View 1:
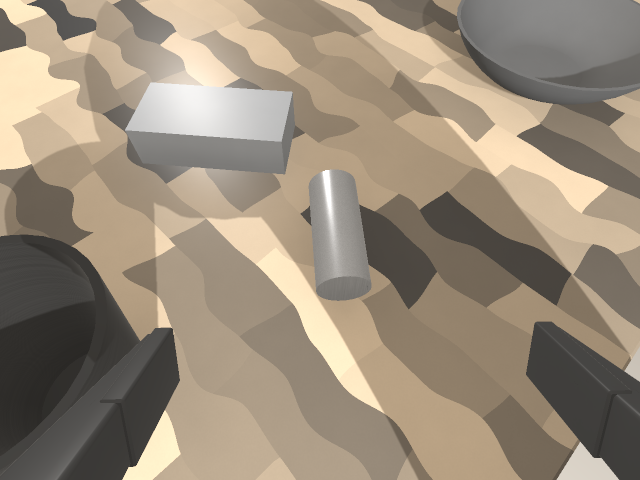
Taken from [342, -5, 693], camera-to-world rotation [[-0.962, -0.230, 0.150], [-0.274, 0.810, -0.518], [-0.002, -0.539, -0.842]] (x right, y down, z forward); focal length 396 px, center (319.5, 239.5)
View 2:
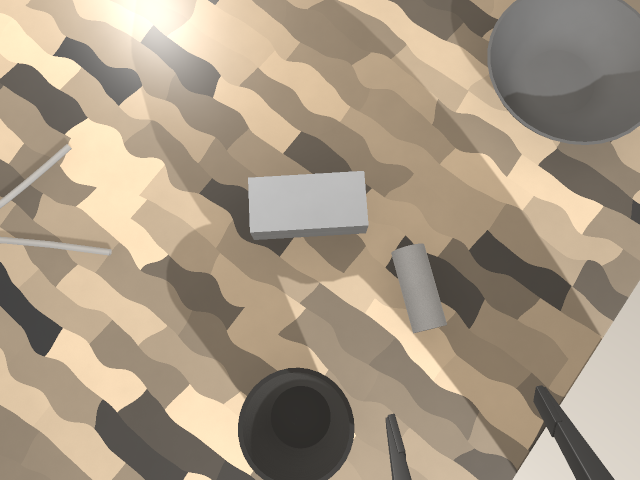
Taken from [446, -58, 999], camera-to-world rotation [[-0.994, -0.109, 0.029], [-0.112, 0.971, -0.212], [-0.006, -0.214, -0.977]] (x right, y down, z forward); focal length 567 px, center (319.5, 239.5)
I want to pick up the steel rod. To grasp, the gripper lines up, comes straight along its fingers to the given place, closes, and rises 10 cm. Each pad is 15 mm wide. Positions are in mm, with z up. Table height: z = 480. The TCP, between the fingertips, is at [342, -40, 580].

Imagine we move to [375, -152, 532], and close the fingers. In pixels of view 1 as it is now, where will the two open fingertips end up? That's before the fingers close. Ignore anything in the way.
[244, 167] and [428, 164]

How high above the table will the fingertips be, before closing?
52 mm

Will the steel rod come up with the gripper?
No

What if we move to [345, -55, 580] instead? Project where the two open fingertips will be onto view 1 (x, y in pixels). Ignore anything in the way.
[192, 306] and [521, 301]

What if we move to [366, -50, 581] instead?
[120, 302] and [450, 297]

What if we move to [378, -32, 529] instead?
[126, 387] and [380, 383]
